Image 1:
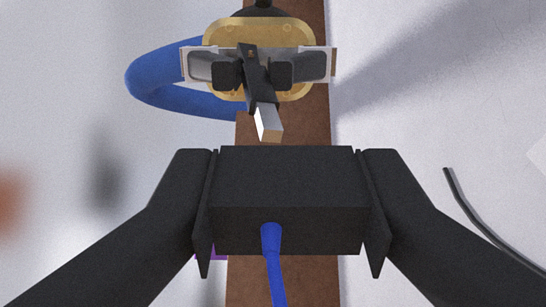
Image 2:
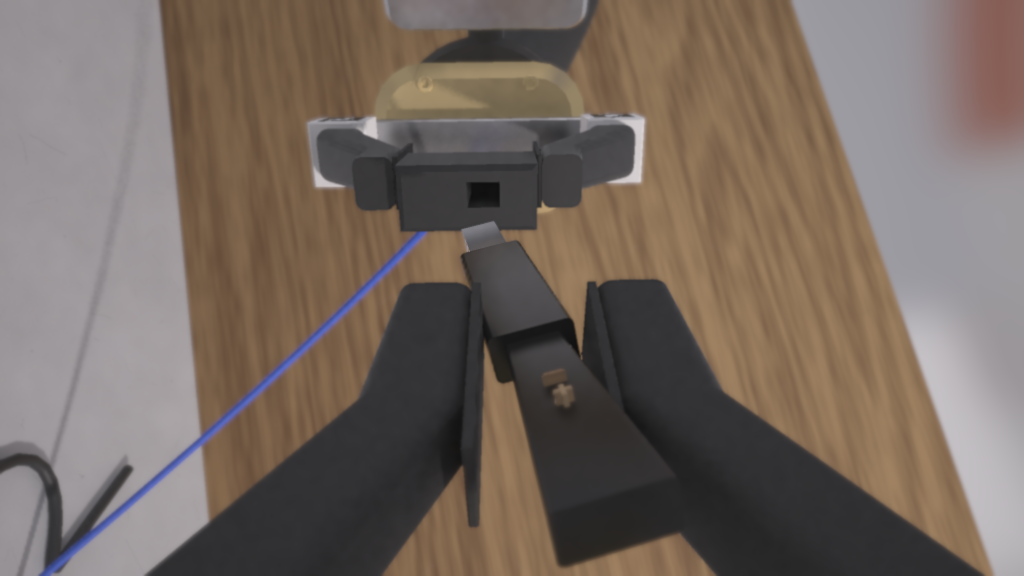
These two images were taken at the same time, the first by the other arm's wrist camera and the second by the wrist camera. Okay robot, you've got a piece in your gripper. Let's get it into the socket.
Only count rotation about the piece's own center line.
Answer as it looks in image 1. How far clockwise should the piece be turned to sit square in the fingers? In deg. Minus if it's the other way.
-11
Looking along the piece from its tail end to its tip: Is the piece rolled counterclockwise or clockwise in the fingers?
counterclockwise
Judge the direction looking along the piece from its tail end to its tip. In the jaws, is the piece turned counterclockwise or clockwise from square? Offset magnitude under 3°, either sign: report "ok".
counterclockwise
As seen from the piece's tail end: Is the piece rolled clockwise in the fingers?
no
